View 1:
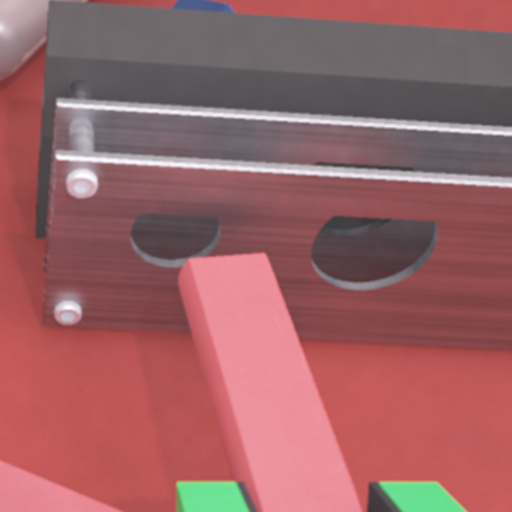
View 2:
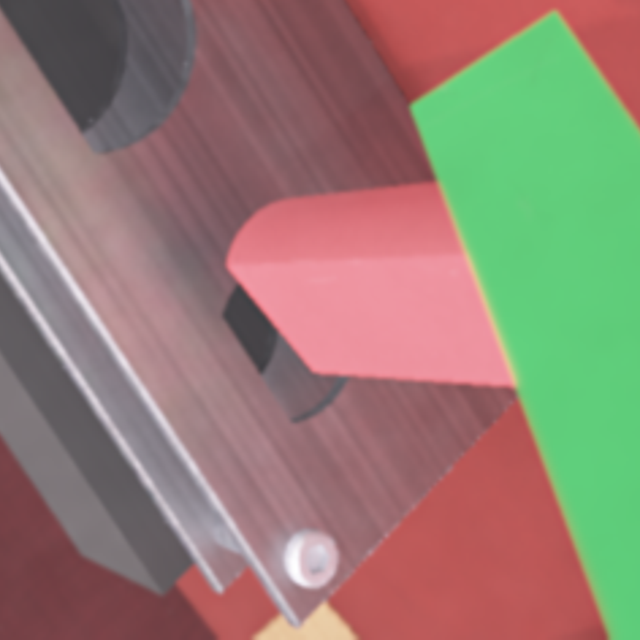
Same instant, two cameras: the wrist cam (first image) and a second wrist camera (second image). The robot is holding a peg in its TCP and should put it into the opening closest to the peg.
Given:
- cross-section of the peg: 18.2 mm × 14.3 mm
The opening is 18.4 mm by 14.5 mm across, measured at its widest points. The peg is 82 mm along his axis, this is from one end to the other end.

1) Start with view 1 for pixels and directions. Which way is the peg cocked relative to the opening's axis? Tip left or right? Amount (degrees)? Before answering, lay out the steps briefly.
Tip at (223, 275)
50 mm back along its center line: (293, 490)
If it were straight, that would be at (260, 491)
The difference has a component of 33.7 px right
At about 6.34 px/mm, that's 33.7 / 6.34 = 5.3 mm
Its back end leans asin(5.3 / 50) = 6° that way, so its tip points left
Final answer: 6° left
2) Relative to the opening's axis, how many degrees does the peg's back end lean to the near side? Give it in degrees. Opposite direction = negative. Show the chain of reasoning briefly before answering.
Tip at (223, 275)
50 mm back along its center line: (293, 490)
If it were straight, that would be at (260, 491)
The difference has a component of 4.3 px to the far side
At about 3.42 px/mm, that's 4.3 / 3.42 = 1.3 mm
Its back end leans asin(1.3 / 50) = 1° that way, so its tip points to the near side
Final answer: -1
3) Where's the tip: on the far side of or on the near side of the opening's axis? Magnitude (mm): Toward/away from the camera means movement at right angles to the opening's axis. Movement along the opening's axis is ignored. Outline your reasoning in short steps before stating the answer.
View 1: tip at (223, 275), opening at (175, 234)
View 2: tip at (302, 284), opening at (289, 339)
Let g be the gap along the axis, d the offset away from view 1's camera, and s the offset to the right in view 1
s ≈ 8.4 mm
In view 1 it looks 9.3 mm out along the axis: 0.66 g + 0.75 d - 0.02 s = 9.3
In view 2 it looks -5.8 mm across the axis (down is positive): -0.9 d - 0.43 s = -5.8
Solving: g = 11.6 mm, d = 2.4 mm
Final answer: 2.4 mm to the far side
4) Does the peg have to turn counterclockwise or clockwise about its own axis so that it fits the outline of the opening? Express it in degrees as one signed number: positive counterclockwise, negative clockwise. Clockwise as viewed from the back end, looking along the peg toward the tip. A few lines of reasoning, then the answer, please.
Across its tip, its midline runs from (178, 278) to (268, 272)
Matched to the opening, that would run from (179, 276) to (267, 274)
So it's rolled about 4° counterclockwise
Final answer: -4
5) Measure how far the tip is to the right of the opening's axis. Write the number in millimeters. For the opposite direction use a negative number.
8.4
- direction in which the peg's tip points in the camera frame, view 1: [-0.11, -0.71, 0.69]
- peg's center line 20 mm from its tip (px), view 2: (395, 282)
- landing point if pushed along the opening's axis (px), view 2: (249, 276)
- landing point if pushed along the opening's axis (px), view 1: (217, 236)
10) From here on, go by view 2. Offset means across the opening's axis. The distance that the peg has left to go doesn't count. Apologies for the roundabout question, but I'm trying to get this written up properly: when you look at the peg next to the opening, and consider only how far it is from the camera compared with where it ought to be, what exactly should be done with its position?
Move it farther from the camera
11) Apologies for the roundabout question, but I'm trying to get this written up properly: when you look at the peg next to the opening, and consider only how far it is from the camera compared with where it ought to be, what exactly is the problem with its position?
It's too close to the camera
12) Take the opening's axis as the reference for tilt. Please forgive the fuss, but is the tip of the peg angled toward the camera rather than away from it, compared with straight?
No
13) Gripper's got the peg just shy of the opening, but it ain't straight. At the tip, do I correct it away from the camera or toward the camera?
Toward
